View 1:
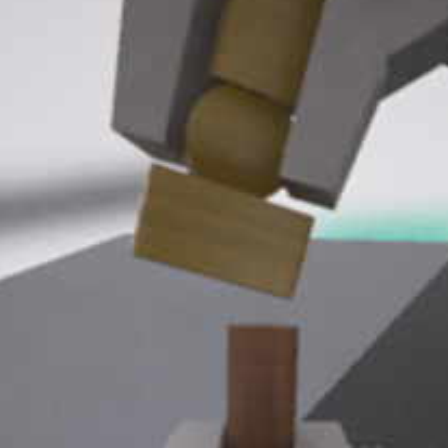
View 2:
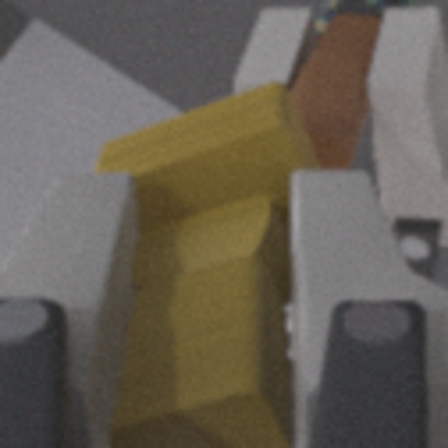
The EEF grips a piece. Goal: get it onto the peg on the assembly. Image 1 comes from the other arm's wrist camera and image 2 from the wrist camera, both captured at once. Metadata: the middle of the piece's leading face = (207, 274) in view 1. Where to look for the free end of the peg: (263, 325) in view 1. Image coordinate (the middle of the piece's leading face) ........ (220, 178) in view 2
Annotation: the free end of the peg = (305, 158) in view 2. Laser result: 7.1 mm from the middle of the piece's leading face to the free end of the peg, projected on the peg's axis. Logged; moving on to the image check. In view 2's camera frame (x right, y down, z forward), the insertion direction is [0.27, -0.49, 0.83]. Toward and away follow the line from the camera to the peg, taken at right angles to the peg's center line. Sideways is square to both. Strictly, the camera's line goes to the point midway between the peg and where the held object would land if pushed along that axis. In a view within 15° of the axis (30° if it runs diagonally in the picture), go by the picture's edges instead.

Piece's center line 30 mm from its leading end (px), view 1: (261, 60)
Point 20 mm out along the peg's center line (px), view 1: (266, 184)
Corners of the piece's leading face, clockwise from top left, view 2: (97, 143), (283, 76), (339, 212), (165, 269)
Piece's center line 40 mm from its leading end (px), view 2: (203, 423)
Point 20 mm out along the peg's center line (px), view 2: (265, 249)
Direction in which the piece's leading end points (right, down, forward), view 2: [0.03, -0.49, 0.87]
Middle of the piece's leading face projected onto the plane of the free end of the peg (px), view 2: (236, 150)
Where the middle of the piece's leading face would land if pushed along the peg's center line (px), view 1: (207, 322)

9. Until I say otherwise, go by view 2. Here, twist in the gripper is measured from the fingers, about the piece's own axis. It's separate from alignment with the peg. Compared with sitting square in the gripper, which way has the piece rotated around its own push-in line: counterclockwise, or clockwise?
It has rotated counterclockwise, by 21.3 degrees.

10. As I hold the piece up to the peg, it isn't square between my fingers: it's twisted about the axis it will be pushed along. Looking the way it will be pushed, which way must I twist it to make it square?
Clockwise

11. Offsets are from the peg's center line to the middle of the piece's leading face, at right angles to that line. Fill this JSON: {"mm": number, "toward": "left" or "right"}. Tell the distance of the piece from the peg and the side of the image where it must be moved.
{"mm": 7.9, "toward": "right"}

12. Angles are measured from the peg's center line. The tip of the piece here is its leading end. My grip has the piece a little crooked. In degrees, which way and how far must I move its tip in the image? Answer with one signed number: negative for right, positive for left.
-12.7°

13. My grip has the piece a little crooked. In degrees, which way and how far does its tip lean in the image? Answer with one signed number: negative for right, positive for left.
12.7°

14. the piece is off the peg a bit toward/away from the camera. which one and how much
away, 3.3 mm

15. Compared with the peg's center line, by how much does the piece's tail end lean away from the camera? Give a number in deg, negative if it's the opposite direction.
-6.3

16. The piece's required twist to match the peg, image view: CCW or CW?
CW

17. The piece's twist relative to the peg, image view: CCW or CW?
CCW
